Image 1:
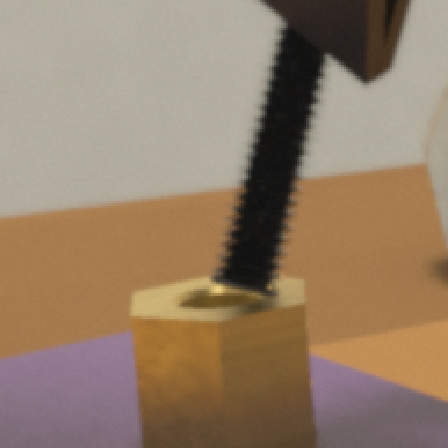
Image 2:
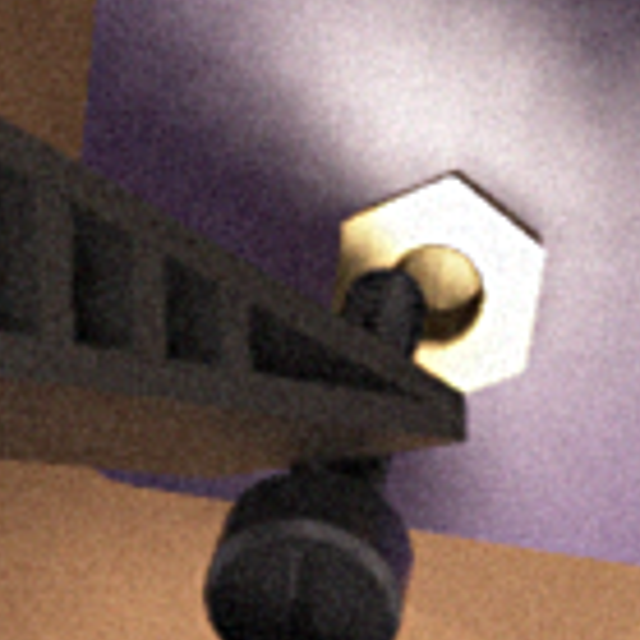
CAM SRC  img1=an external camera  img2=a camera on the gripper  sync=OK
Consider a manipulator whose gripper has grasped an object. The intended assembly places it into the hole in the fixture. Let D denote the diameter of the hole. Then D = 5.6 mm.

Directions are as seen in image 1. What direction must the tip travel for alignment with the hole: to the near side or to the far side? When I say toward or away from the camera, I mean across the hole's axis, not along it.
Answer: far side
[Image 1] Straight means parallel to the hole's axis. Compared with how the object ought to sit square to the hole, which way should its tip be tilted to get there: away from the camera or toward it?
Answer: Away from the camera
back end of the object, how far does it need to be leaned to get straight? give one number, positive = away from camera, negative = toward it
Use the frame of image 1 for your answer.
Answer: -9°
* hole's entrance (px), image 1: (218, 297)
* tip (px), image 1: (243, 288)
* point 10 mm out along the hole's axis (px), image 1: (206, 154)
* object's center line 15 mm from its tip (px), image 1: (296, 73)
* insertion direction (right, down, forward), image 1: [0.07, 0.97, 0.22]
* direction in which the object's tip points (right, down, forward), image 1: [-0.24, 0.97, 0.04]
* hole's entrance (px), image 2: (432, 297)
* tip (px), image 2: (386, 302)
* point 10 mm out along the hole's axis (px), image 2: (425, 318)
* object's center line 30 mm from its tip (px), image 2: (304, 596)
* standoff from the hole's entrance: 0.9 mm
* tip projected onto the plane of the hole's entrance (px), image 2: (387, 300)
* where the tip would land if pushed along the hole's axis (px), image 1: (244, 302)
